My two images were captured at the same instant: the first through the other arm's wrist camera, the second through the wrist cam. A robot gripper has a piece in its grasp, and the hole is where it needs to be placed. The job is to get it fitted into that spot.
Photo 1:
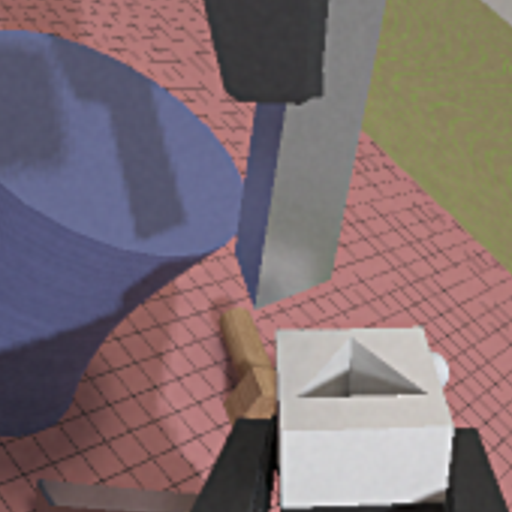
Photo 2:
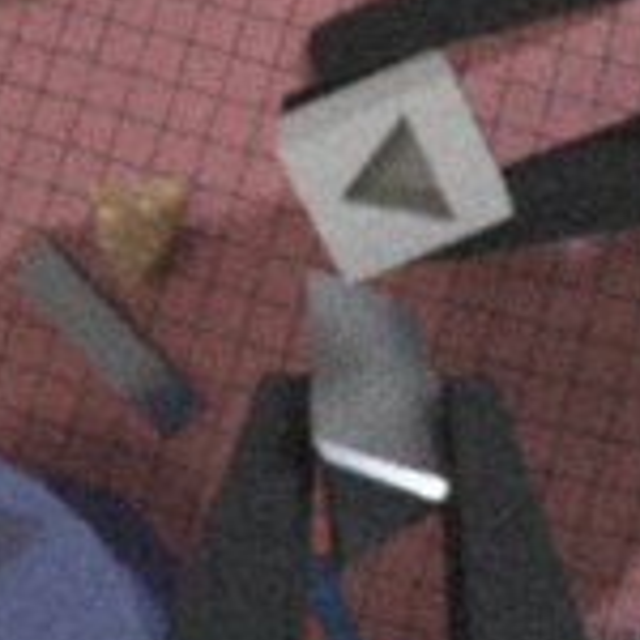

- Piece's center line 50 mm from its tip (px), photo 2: [368, 479]

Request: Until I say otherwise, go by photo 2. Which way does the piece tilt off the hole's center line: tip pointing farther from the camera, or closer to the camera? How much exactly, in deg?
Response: Farther, 9 deg
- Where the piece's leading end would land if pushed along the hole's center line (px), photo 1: [272, 328]
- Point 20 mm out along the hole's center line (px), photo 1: [364, 247]
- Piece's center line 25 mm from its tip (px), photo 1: [297, 131]
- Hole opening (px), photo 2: [396, 183]

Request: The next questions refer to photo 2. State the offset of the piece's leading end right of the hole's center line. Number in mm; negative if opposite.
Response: -8.2

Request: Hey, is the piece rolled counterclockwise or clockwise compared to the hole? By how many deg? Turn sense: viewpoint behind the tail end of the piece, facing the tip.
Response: Counterclockwise, 42 deg

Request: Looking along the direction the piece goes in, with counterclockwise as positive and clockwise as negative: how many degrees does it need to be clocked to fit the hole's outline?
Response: -42°

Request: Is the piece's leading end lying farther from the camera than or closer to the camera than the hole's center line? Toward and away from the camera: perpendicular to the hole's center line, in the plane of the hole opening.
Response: Farther

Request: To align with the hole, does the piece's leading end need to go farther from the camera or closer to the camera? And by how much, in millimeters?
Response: Closer, 15.3 mm
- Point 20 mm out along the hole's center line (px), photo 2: [406, 246]
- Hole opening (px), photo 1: [358, 375]
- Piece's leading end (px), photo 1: [272, 285]
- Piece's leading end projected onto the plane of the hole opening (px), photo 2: [346, 289]
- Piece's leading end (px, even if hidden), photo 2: [347, 314]

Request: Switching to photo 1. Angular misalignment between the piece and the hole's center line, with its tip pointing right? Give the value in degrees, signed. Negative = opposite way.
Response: -8
